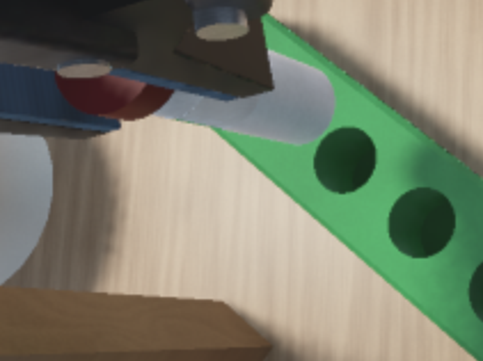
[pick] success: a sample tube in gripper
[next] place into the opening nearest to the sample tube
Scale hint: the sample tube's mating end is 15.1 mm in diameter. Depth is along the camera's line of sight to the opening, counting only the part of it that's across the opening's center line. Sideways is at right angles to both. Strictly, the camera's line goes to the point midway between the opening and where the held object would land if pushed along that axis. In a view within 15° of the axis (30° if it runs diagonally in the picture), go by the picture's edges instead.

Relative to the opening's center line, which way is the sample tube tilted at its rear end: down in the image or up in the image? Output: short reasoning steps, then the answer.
Leading end at (303, 105)
10 mm back along its center line: (271, 96)
If it were straight, that would be at (274, 89)
The difference has a component of 7.6 px down in the image
At about 5.65 px/mm, that's 7.6 / 5.65 = 1.3 mm
Its rear end leans asin(1.3 / 10) = 7° that way, so its leading end points up in the image
=> Down
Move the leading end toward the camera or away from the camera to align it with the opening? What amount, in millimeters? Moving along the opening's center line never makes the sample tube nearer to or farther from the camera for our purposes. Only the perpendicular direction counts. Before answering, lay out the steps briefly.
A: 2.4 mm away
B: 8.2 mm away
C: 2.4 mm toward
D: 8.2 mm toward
Leading end at (303, 105), opening at (344, 159)
Gap along the axis ≈ 28.1 mm
Pushed straight in, it lands at (365, 141)
Its miss has a component of 9.6 px toward the camera
Scale that way ≈ 3.95 px/mm
Offset = 9.6 / 3.95 = 2.4 mm
=> A
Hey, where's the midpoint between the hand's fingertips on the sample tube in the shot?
(165, 66)
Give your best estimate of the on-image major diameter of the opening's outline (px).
69 px
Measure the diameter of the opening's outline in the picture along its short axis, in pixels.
61 px
